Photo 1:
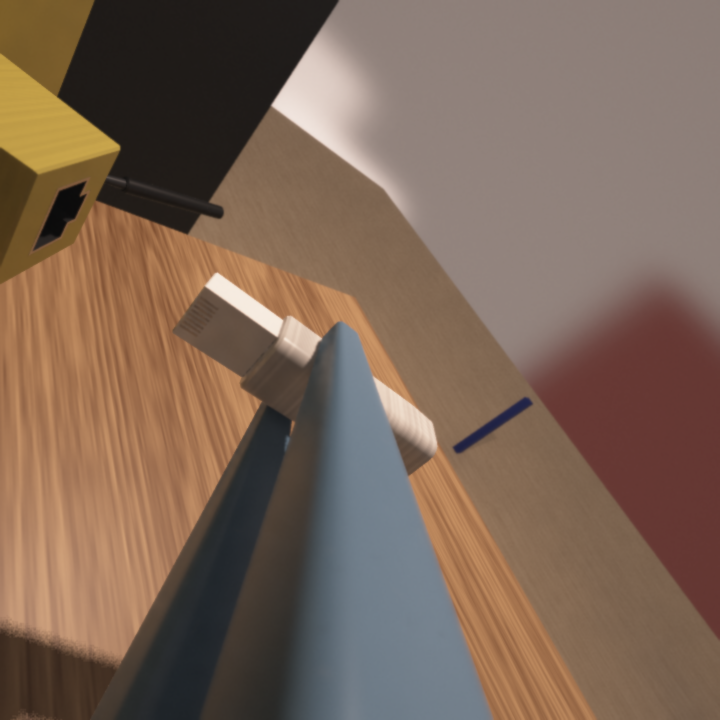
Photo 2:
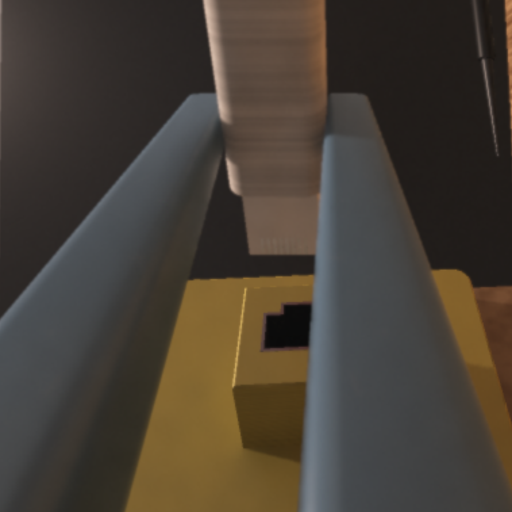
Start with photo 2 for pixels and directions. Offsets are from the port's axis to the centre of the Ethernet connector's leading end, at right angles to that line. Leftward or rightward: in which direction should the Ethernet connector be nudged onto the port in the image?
Rightward
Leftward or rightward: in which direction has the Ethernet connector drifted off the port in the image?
Leftward
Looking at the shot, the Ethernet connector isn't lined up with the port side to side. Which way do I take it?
Right
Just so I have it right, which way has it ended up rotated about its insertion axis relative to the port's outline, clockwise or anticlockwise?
Clockwise
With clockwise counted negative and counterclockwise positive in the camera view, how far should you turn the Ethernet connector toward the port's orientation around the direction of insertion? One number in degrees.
+3°
